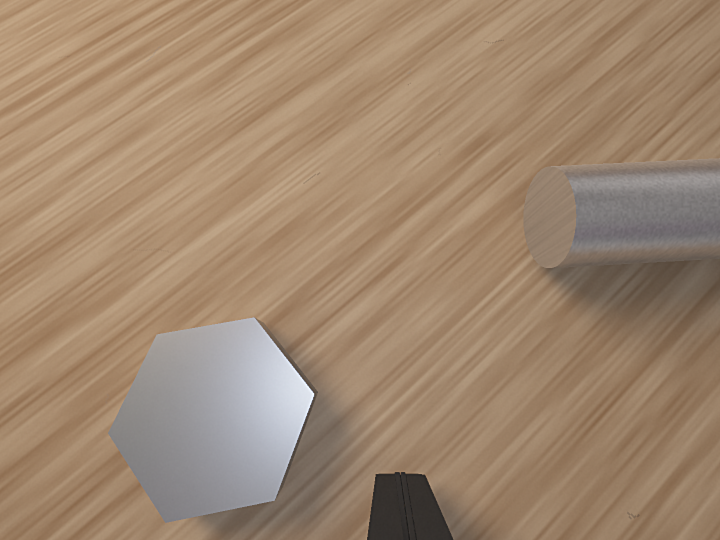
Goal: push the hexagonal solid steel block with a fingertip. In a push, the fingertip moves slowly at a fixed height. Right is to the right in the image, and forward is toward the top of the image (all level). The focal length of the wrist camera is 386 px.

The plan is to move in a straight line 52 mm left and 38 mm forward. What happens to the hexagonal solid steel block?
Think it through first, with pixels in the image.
The push goes from (399, 482) to (258, 370).
In the image, it goes mostly left.
The center of mass is at (220, 411).
The push's line passes above the center of mass.
Pushing left, above the center of mass, turns it counterclockwise.
Answer: It slides, and turns counterclockwise by about 25° (seen from above).
